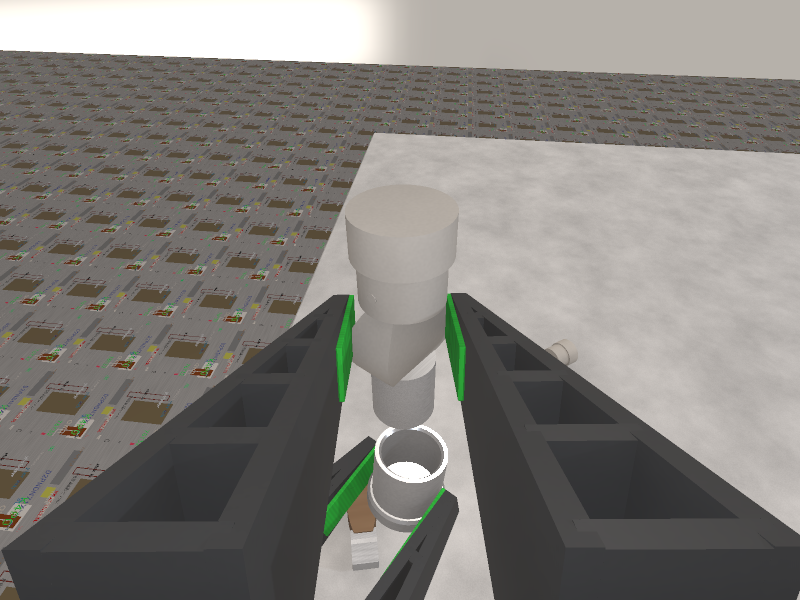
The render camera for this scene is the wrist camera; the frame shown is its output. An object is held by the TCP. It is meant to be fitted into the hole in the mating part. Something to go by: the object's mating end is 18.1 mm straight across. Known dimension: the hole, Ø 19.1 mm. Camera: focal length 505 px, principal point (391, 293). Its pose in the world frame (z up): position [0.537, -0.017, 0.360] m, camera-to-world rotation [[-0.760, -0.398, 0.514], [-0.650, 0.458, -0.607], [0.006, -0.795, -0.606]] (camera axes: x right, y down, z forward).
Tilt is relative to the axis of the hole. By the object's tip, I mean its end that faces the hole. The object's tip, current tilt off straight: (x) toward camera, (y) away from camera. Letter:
y
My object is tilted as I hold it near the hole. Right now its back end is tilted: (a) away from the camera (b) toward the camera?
b
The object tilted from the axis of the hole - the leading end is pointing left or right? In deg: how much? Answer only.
Right, 5°
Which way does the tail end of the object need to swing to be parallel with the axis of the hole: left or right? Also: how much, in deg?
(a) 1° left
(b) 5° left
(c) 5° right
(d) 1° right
c
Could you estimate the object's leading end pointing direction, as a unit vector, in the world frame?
[-0.03, -0.01, -1.00]
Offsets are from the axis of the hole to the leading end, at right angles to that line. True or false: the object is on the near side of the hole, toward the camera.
False
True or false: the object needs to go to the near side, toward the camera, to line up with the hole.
True
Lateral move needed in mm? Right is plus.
4.1 mm
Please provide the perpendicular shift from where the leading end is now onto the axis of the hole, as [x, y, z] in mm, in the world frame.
[-4.1, -1.3, -0.1]
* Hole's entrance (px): (411, 451)
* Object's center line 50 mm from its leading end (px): (402, 265)
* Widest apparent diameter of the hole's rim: 61 px
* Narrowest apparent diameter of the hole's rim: 48 px
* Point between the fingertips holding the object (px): (400, 316)
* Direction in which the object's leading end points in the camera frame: [0.02, 0.80, 0.60]
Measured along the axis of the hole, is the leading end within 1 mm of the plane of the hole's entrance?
No
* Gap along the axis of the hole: 18.1 mm
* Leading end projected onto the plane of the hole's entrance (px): (398, 446)
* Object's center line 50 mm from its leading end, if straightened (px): (419, 259)
